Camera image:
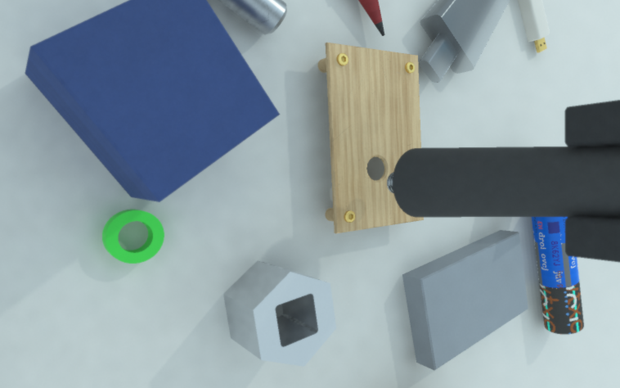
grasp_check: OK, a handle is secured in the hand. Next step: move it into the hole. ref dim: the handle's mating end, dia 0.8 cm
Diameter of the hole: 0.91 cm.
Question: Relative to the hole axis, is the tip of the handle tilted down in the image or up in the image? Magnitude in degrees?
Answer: Down, 1.0°

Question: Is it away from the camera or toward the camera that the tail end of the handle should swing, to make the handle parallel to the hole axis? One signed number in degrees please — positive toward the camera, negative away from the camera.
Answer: 1.7

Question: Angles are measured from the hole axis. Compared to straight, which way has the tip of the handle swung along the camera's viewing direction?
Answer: Toward the camera

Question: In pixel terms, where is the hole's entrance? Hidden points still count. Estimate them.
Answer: (377, 168)

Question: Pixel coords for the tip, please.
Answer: (394, 182)

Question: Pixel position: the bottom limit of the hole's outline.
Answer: (377, 180)

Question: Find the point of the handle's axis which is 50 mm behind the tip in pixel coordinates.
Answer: (515, 182)

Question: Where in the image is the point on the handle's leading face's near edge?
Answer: (386, 182)

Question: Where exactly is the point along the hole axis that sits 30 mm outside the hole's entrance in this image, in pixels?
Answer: (434, 167)

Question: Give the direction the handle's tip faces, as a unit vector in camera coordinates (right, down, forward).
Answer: [-0.65, -0.01, 0.76]

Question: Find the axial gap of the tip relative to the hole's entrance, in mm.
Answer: 10 mm

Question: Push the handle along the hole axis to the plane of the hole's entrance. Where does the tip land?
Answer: (376, 182)
